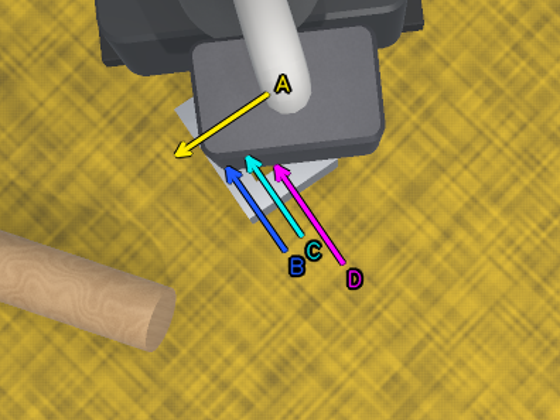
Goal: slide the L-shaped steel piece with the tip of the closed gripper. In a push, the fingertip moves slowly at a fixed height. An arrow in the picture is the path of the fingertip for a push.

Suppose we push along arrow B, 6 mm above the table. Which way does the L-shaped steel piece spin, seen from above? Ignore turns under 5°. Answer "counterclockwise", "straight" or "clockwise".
clockwise
